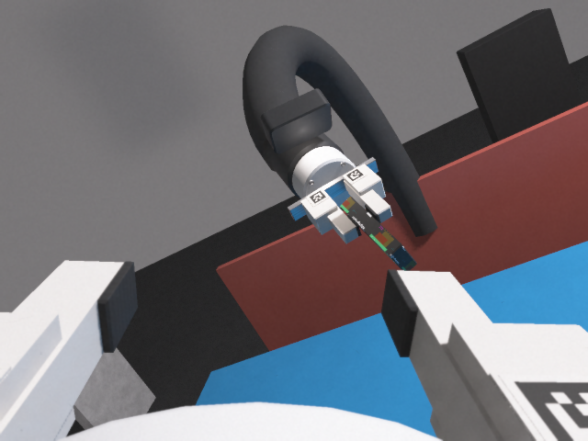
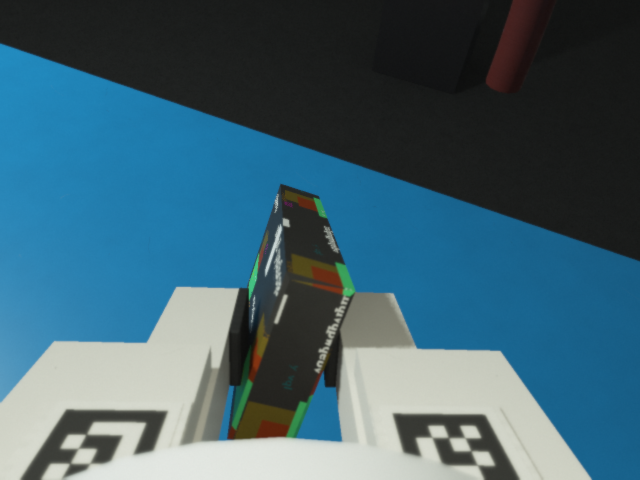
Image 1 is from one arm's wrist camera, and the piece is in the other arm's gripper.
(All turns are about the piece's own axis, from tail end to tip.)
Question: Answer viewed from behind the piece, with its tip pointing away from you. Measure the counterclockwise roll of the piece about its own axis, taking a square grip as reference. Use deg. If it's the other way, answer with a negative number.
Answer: -16
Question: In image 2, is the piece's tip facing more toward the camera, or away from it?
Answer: away
